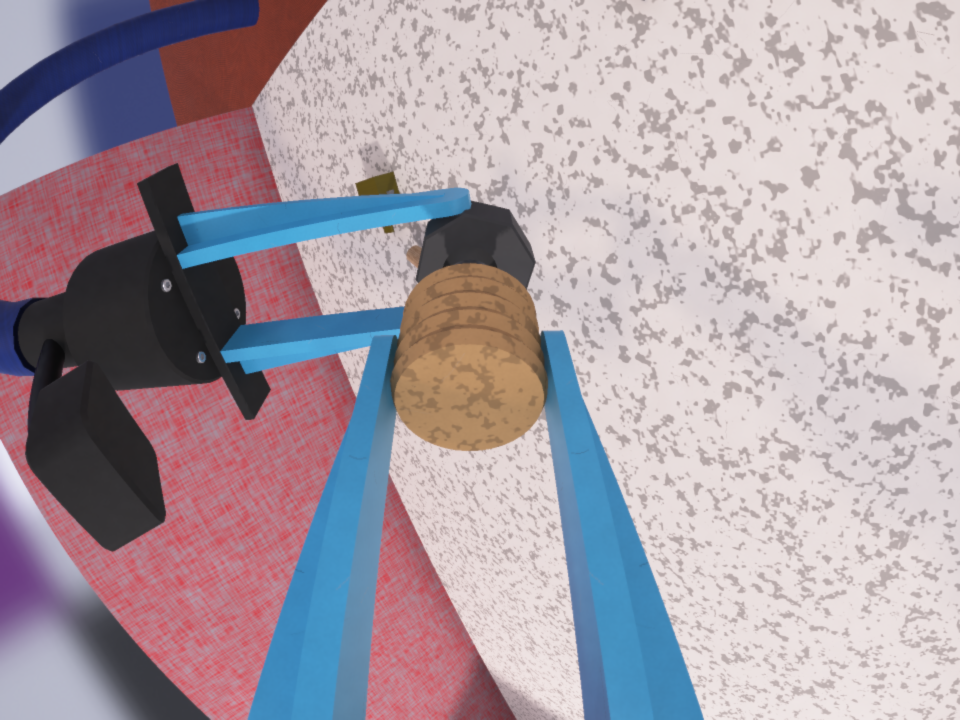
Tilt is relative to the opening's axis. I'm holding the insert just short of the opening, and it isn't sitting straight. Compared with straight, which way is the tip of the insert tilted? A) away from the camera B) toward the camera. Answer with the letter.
B

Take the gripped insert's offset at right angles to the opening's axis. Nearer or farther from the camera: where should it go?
farther

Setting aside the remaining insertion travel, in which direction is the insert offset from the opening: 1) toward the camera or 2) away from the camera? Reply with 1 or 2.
1

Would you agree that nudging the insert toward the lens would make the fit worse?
Yes
